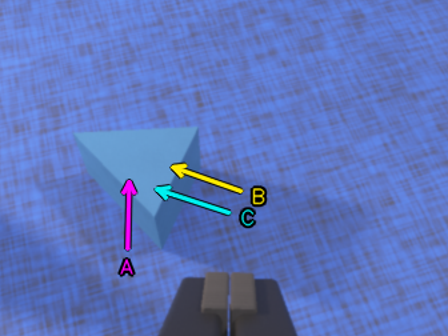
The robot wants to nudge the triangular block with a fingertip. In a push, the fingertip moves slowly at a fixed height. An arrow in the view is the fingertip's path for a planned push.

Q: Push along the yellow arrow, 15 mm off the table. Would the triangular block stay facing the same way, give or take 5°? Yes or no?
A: No
